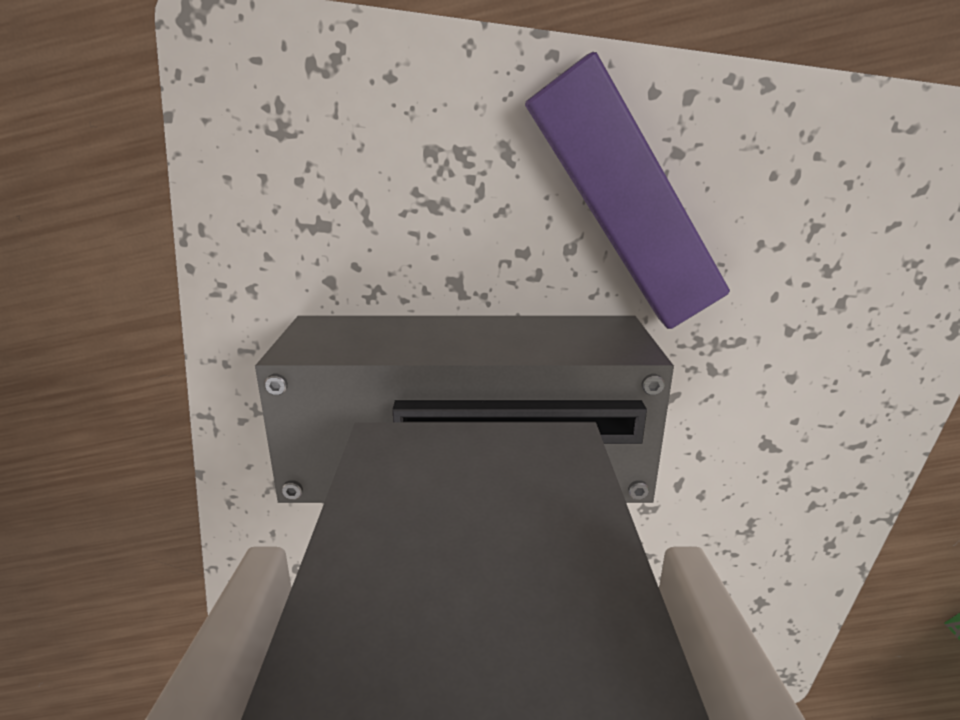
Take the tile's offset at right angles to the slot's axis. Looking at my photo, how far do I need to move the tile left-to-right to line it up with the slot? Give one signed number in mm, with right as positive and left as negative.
+12.1 mm
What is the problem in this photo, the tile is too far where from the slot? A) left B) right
A
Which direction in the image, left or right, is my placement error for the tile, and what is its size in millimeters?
Left, 12.1 mm
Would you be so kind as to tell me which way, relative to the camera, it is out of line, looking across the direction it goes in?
Toward the camera
